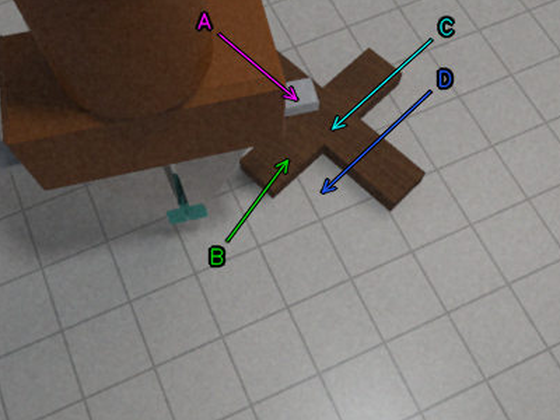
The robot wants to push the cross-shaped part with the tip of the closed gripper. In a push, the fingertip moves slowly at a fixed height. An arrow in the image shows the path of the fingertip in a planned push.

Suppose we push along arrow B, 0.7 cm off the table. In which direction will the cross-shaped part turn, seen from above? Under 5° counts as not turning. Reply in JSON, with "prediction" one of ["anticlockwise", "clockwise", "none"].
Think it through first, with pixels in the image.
The push goes from [227, 240] to [287, 160].
In the image, it goes mostly up.
The center of mass is at [322, 120].
The push's line passes through the center of mass.
Pushing up, through the center of mass, slides it with almost no turn.
Answer: {"prediction": "none"}
